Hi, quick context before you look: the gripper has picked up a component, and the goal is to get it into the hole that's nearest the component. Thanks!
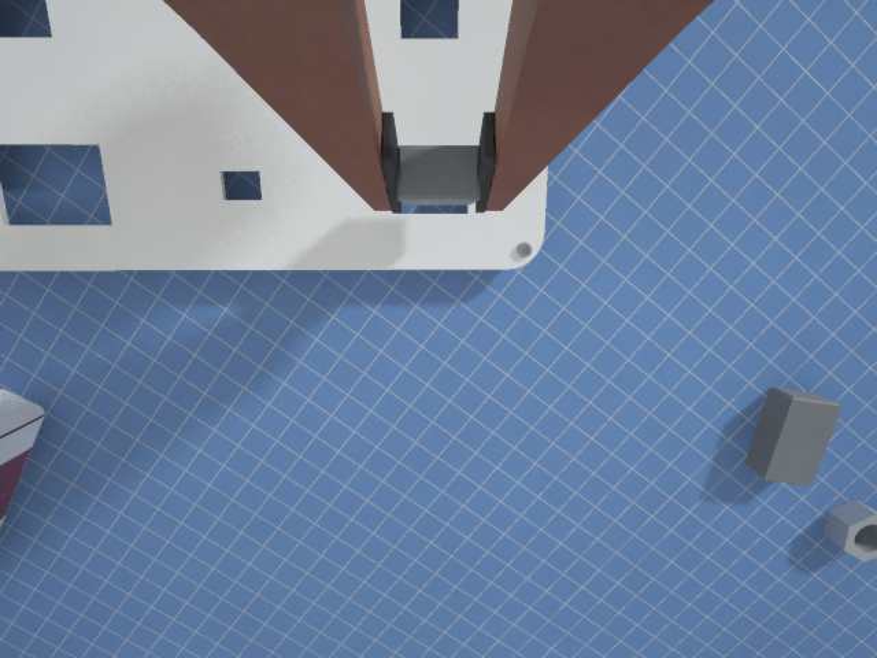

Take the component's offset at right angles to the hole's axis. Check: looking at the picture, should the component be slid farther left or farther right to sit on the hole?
Farther left
